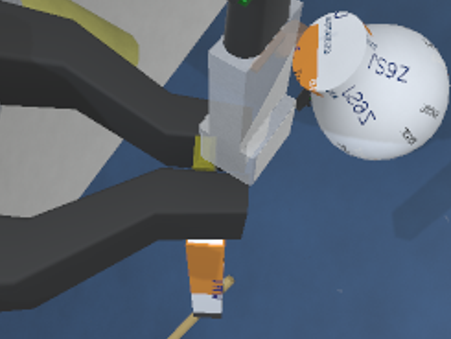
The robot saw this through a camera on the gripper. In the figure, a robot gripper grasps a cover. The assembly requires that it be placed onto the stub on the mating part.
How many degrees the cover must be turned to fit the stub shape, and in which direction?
30° counterclockwise
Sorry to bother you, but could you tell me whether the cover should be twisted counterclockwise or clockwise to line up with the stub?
Counterclockwise
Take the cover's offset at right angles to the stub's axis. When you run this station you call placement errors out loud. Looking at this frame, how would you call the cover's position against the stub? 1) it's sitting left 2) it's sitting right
2
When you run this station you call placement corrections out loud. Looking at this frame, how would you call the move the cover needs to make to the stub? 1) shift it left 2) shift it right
1
